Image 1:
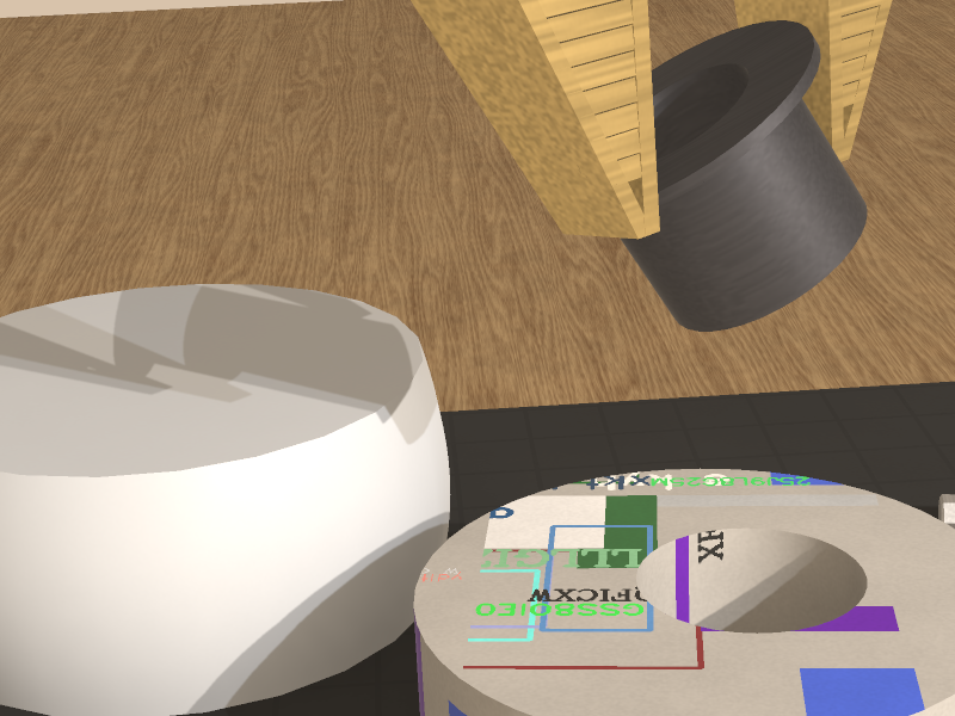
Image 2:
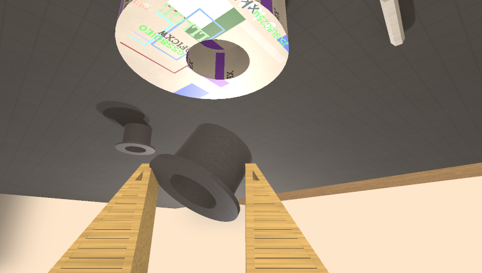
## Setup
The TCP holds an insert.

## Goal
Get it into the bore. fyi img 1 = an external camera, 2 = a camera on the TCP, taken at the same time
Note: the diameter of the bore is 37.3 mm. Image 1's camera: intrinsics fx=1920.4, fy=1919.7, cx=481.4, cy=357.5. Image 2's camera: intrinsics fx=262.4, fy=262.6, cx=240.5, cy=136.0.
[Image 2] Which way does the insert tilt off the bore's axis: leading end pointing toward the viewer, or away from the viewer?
away
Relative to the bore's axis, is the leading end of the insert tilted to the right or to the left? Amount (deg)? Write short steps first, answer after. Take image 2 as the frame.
Leading end at (221, 148)
20 mm back along its center line: (201, 178)
If it were straight, that would be at (220, 187)
The difference has a component of 19.2 px to the left
At about 2.1 px/mm, that's 19.2 / 2.1 = 9.1 mm
Its rear end leans asin(9.1 / 20) = 27° that way, so its leading end points to the right
Final answer: 27 degrees right
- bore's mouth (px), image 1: (750, 577)
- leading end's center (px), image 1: (767, 258)
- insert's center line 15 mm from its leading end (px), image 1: (718, 182)
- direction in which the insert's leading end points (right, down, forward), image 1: [0.55, 0.74, 0.39]
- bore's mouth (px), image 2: (218, 61)
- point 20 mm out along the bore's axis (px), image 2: (217, 91)
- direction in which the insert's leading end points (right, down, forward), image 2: [0.43, -0.68, 0.59]
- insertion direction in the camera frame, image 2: [0.00, -0.93, 0.37]
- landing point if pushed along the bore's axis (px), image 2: (224, 61)
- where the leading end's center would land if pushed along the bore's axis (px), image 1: (764, 570)
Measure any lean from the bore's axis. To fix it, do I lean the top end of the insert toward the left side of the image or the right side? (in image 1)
Right side
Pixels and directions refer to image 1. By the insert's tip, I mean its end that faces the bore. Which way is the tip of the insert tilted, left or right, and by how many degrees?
Right, 29 degrees
